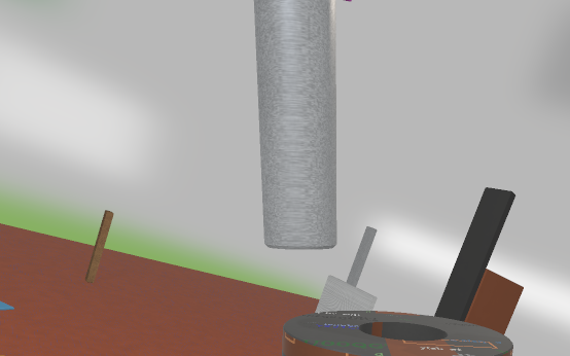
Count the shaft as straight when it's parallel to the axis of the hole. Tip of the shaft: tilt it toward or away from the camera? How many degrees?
Toward, 4°

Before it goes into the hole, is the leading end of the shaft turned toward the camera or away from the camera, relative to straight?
away

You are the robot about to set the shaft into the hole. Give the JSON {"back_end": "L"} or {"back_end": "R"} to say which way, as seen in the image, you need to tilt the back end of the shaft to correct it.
{"back_end": "R"}

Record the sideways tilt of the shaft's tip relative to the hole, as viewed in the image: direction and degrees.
Right, 3°

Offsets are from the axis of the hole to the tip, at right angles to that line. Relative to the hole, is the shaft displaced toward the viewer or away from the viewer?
Away from the viewer

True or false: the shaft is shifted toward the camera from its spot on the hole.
False

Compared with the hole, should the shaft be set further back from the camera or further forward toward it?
Further forward

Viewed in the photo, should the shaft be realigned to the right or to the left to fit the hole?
Right
